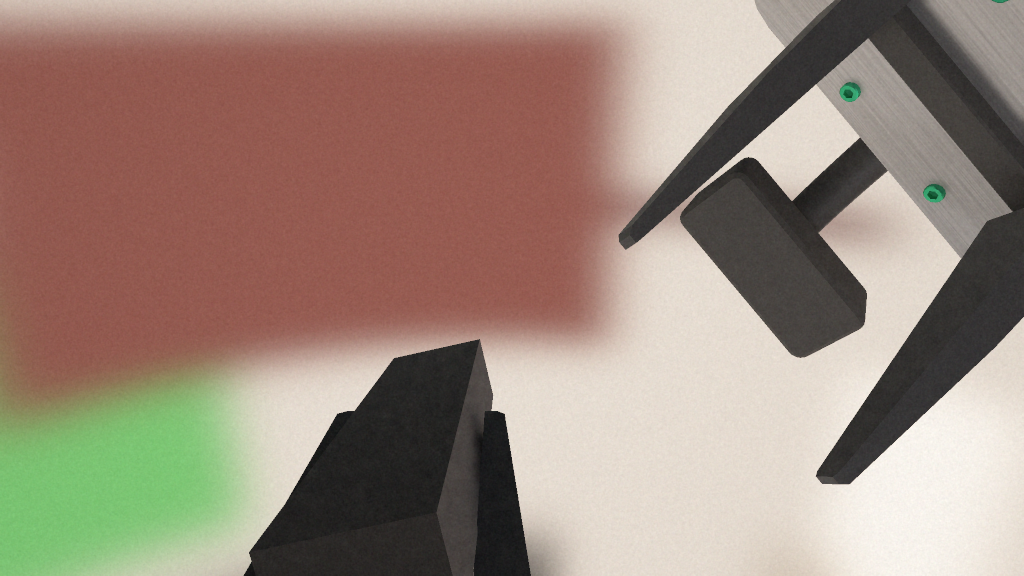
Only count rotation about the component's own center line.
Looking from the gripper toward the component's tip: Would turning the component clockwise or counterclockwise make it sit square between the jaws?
clockwise

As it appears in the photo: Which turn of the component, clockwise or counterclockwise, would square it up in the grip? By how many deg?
clockwise, 12.7°

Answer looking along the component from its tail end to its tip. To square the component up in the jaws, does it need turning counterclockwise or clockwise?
clockwise

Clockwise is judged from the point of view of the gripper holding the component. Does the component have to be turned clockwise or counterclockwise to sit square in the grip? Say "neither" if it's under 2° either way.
clockwise
